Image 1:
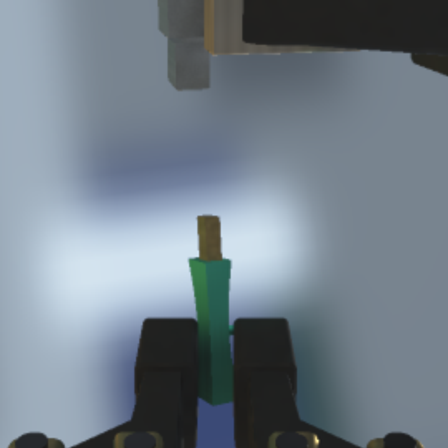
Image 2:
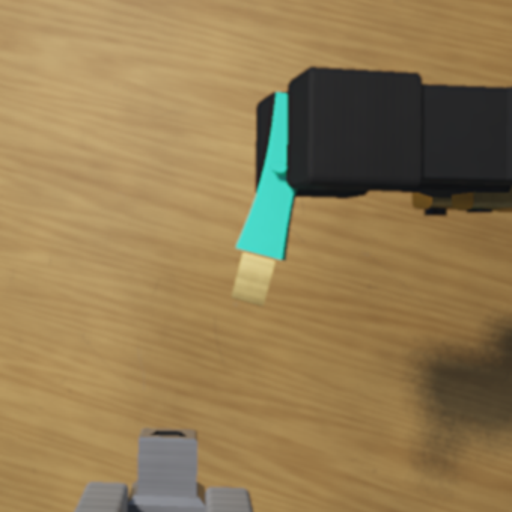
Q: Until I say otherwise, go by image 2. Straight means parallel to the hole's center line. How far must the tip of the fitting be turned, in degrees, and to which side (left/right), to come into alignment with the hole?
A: 14 degrees, right
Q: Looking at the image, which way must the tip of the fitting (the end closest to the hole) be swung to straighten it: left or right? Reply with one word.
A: right
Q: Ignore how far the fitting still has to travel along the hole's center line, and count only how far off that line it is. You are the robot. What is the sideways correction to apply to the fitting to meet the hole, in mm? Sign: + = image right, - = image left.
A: -13 mm
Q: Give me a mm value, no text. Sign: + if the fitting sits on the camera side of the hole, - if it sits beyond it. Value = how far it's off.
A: 1
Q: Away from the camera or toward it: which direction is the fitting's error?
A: Toward the camera.
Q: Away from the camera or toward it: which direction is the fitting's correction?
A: Away from the camera.
